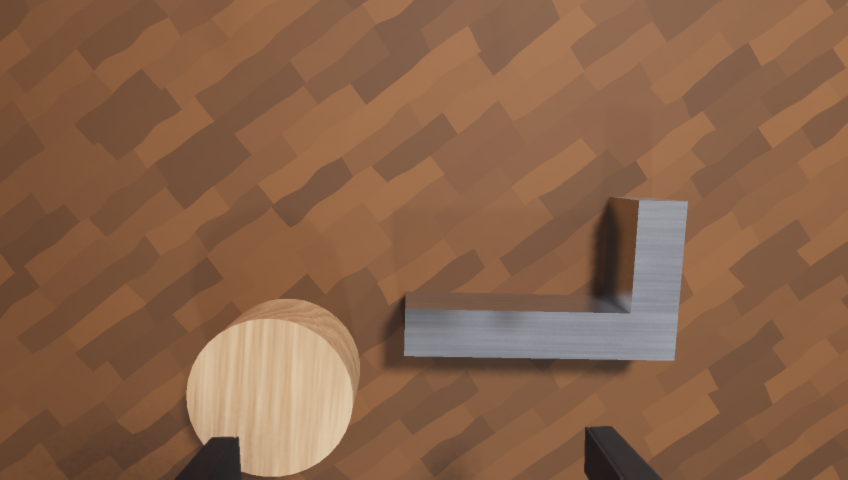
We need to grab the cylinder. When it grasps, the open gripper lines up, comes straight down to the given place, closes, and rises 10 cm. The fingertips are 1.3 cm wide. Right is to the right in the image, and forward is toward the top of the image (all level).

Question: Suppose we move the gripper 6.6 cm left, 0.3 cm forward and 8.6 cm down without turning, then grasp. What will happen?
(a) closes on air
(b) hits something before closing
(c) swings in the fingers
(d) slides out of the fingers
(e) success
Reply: e

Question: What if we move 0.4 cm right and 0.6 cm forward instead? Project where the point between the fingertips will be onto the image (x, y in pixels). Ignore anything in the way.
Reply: [428, 433]

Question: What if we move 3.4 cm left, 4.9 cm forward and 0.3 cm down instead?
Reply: [279, 270]

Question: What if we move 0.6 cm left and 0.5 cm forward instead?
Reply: [391, 435]

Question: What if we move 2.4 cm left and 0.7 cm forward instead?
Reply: [323, 428]

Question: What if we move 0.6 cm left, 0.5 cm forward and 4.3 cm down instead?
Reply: [396, 375]

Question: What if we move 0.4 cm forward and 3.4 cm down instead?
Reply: [412, 391]

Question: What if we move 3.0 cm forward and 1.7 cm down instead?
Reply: [413, 327]

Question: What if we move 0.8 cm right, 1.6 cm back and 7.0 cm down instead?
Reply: [433, 401]
